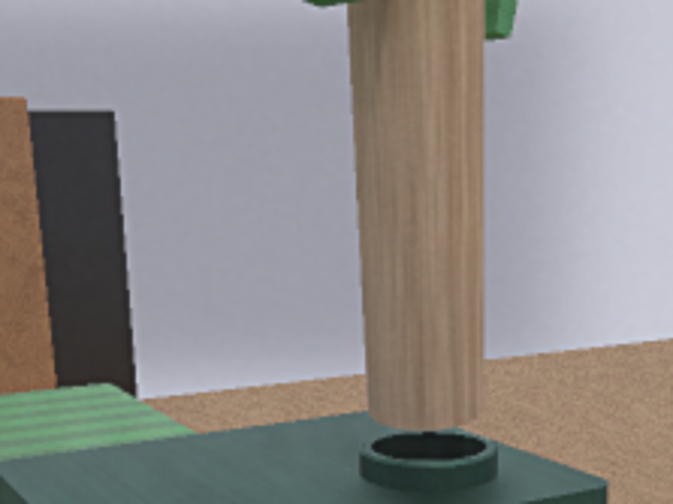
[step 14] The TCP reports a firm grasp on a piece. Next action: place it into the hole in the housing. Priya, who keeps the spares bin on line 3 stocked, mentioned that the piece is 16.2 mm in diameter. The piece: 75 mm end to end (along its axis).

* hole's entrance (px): [428, 445]
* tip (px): [426, 408]
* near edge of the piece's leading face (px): [426, 430]
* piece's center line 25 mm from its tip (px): [421, 225]
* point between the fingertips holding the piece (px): [412, 20]
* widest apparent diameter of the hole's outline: 116 px
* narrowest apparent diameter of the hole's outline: 29 px
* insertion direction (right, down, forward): [0.01, 0.94, 0.33]
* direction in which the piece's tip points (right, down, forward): [0.05, 0.89, 0.46]
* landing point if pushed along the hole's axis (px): [426, 448]
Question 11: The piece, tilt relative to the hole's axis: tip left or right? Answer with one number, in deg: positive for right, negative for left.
2
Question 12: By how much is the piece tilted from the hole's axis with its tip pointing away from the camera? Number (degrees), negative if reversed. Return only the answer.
9
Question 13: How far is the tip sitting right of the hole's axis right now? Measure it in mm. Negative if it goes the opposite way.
0
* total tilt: 9°
